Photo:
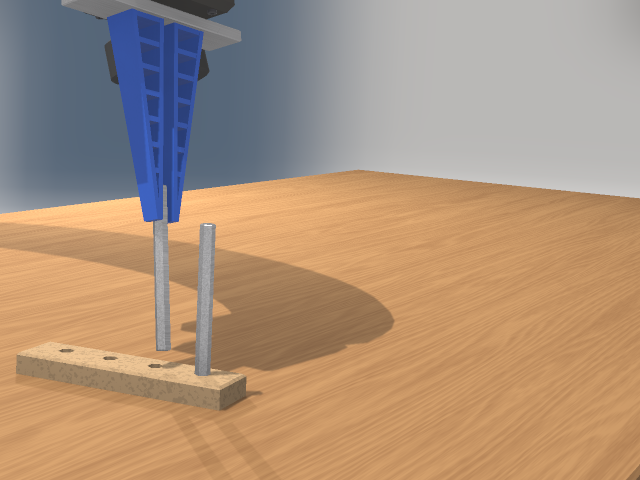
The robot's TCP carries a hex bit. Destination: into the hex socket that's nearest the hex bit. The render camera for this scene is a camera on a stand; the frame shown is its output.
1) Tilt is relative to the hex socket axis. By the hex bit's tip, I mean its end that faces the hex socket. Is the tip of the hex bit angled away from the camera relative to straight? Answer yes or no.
no

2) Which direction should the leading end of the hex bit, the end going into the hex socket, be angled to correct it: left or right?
left

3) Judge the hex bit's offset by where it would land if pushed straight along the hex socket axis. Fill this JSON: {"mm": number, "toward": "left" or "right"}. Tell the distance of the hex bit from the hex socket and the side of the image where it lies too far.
{"mm": 3.5, "toward": "right"}
